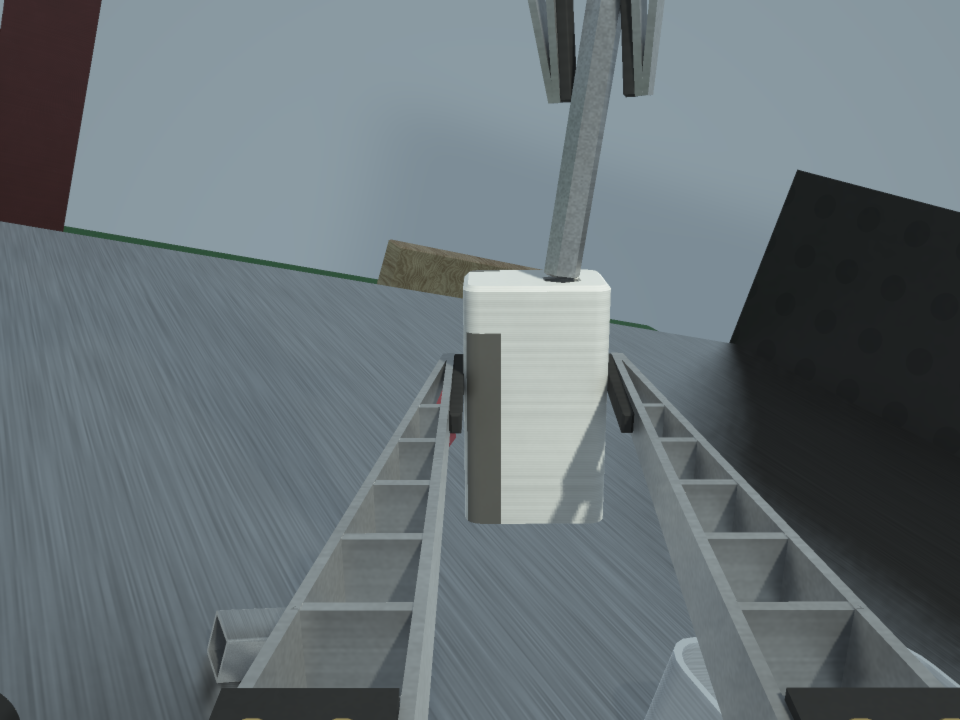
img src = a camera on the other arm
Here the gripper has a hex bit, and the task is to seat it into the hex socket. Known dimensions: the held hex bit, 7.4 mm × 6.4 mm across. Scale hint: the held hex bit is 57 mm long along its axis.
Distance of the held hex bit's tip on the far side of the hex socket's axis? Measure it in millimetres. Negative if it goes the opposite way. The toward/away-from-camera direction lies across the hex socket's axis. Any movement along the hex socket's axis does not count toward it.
0.1

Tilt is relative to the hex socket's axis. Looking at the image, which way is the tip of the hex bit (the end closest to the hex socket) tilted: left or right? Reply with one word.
left

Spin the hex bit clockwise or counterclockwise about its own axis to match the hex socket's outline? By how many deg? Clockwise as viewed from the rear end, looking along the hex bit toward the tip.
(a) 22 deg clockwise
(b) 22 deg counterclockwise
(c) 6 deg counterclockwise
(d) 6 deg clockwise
b

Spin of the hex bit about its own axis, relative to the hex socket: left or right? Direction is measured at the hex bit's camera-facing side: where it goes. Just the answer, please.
left

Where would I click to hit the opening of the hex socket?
x=561, y=279

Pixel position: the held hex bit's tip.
x=561, y=276

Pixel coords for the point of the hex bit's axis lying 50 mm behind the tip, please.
x=604, y=13

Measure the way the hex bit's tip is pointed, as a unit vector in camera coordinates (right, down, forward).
[-0.14, 0.95, 0.27]

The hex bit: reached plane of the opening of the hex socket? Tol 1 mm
yes

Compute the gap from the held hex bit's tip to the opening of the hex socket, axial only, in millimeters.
0.6 mm

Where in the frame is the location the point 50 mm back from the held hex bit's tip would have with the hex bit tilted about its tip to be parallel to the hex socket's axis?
x=566, y=10

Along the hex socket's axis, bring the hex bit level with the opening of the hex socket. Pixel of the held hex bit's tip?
x=561, y=279

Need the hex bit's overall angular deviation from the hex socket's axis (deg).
8 deg
